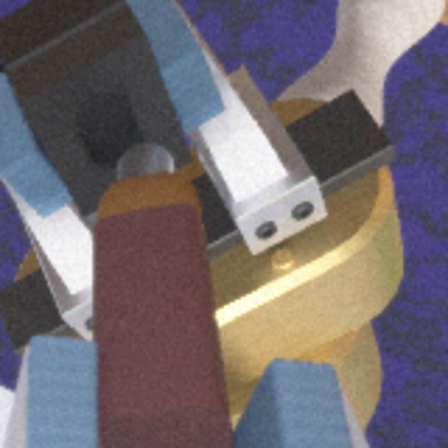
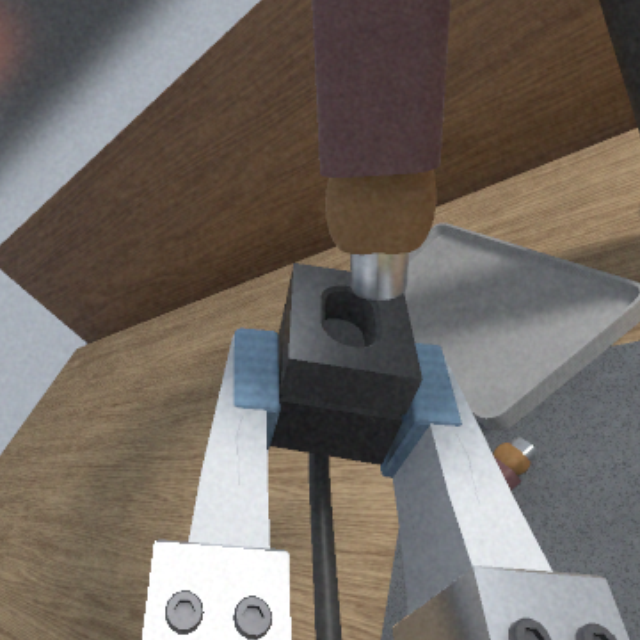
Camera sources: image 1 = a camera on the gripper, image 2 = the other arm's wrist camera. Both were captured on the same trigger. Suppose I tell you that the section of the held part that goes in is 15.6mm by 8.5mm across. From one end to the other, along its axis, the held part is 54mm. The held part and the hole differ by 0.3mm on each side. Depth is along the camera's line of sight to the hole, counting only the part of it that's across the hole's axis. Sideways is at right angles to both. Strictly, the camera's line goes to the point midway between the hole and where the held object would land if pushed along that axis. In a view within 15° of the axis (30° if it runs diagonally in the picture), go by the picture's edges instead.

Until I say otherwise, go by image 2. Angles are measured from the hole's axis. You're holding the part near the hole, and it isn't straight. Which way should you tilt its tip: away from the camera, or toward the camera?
away
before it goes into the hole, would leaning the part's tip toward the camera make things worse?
yes
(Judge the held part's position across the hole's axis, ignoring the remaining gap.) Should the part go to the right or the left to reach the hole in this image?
The left
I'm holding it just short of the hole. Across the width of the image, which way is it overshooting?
To the right.
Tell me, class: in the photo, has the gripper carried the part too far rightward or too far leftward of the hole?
It has carried it too far rightward.
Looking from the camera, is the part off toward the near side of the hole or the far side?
Near side
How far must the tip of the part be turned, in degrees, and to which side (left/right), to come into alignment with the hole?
16 degrees, left
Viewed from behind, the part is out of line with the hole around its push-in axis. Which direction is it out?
Clockwise
